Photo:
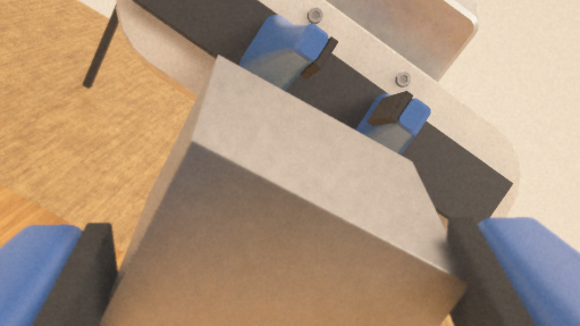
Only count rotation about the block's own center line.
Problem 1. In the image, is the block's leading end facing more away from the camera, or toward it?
away

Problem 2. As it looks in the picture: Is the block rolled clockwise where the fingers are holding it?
yes
